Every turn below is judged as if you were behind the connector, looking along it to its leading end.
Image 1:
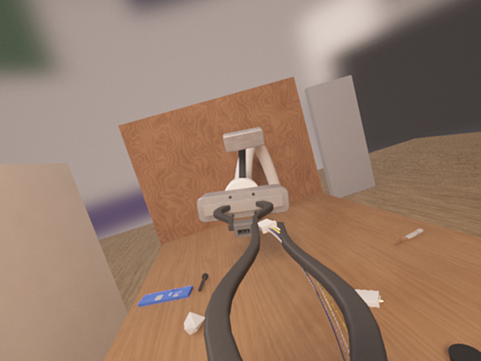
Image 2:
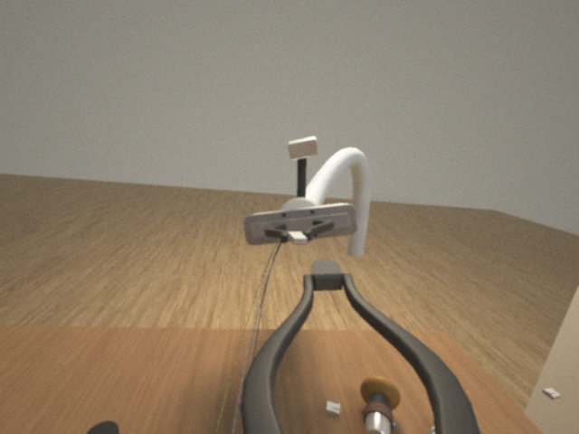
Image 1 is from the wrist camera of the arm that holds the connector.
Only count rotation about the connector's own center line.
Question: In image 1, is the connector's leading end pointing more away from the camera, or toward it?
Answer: Away
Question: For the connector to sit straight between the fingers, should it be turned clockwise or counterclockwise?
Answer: Clockwise
